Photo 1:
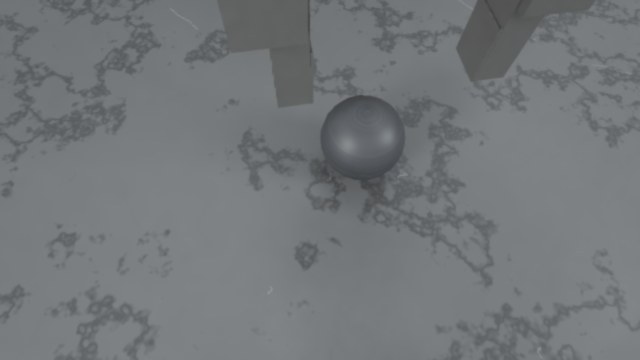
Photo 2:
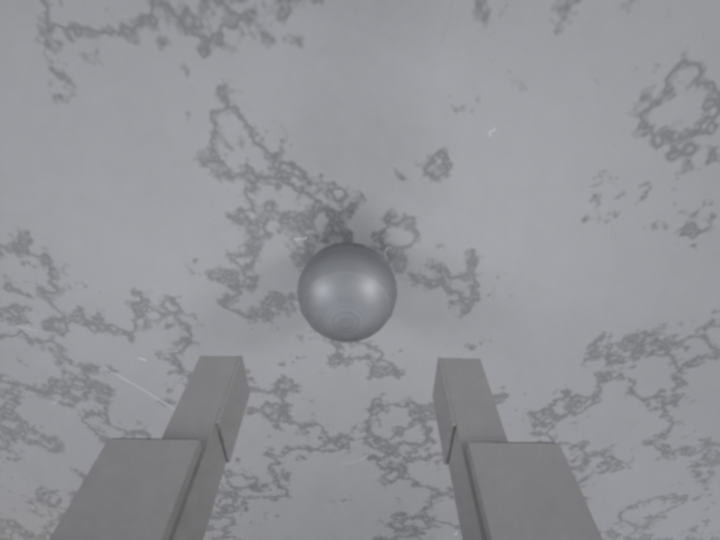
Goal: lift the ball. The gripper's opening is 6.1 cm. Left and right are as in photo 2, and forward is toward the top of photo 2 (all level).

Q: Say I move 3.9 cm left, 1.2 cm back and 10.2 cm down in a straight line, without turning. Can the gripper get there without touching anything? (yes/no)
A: no
